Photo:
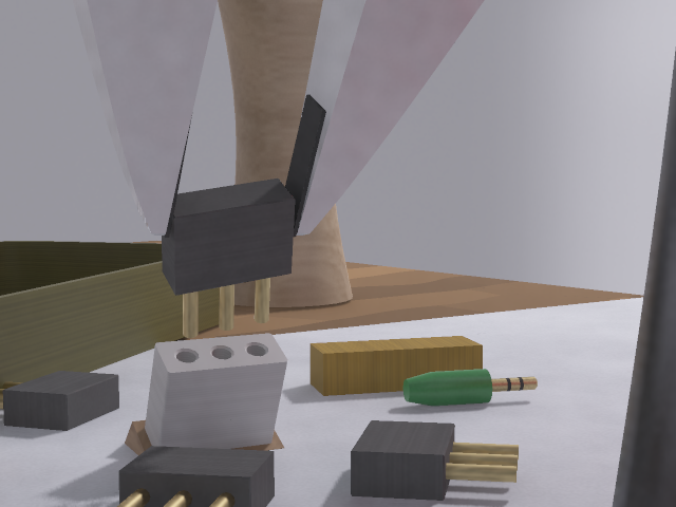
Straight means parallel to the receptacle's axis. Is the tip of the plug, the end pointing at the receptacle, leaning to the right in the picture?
Yes
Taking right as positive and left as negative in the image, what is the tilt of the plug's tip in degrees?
7°
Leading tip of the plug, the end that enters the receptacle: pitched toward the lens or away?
Away
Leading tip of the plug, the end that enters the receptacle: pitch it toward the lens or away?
Toward the lens
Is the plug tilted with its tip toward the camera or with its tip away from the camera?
It's tilted 4° with its tip away from the camera.
